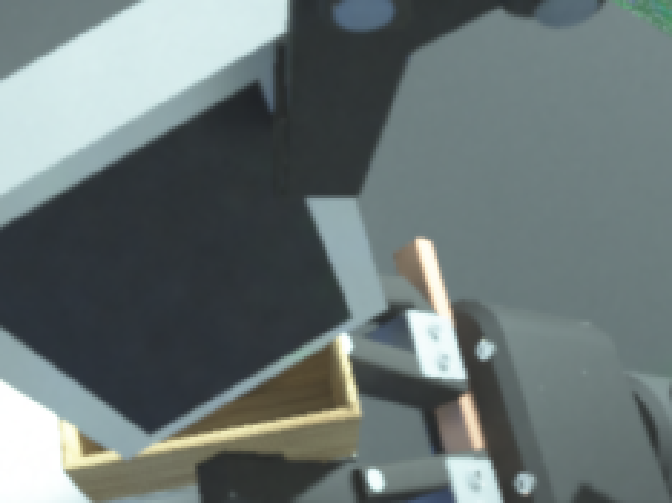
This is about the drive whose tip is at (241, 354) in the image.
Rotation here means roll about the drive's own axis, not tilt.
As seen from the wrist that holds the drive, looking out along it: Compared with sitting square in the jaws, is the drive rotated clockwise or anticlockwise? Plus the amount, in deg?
anticlockwise, 27.3°
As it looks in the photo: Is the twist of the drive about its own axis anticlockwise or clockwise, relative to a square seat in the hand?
anticlockwise
